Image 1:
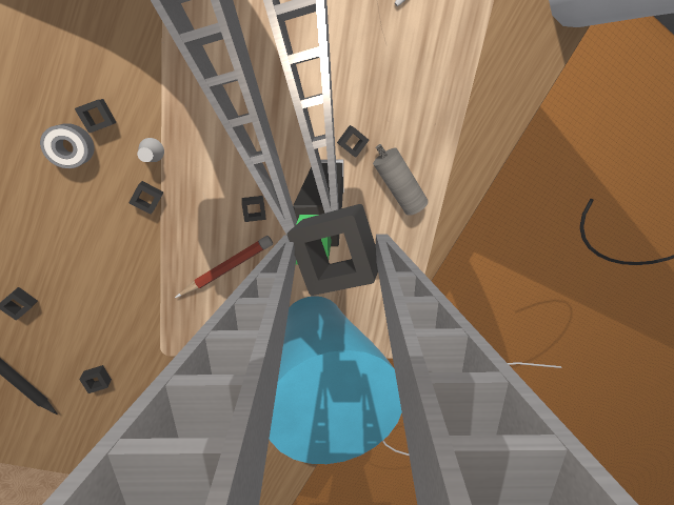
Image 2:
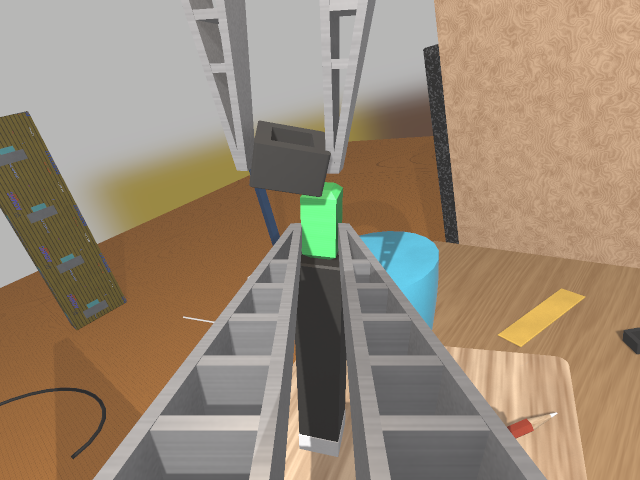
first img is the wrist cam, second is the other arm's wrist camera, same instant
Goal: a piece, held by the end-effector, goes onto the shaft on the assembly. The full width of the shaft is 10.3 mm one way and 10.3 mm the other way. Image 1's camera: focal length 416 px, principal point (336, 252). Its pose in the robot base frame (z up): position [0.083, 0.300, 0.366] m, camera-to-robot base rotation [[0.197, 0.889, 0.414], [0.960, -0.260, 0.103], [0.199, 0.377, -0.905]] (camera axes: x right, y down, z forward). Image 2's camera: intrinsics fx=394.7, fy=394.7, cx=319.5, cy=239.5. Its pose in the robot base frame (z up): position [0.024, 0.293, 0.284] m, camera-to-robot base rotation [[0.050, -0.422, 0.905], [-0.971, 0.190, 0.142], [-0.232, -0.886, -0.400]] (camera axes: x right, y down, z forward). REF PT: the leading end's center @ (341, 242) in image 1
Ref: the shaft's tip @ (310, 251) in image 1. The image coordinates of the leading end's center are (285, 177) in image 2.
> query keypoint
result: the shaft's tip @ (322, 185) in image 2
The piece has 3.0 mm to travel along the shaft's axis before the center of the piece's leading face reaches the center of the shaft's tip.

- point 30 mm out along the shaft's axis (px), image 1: (297, 302)
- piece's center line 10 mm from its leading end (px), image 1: (332, 255)
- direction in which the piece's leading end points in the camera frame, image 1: [0.25, -0.36, 0.90]
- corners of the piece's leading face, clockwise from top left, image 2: (253, 159), (316, 169), (321, 198), (248, 187)
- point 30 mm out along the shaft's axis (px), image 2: (321, 71)
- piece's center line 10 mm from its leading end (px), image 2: (291, 143)
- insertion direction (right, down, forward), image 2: [0.01, 0.89, 0.46]
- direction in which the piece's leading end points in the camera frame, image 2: [-0.20, 0.83, 0.52]
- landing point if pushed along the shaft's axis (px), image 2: (286, 188)
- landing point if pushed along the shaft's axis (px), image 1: (341, 238)
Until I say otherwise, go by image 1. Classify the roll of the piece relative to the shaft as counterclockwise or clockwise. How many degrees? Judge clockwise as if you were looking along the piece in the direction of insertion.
counterclockwise, 17.9 deg
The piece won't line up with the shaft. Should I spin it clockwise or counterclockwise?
Spin it 17.9° clockwise.
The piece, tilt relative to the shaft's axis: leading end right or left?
right
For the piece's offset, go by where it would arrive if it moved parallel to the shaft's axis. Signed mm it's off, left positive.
-8.5 mm
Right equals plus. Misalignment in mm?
8.5 mm
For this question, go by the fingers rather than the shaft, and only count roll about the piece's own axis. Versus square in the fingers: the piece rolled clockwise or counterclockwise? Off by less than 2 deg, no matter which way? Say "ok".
counterclockwise
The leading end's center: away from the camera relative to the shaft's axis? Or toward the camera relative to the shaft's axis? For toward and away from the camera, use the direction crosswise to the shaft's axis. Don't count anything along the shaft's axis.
toward
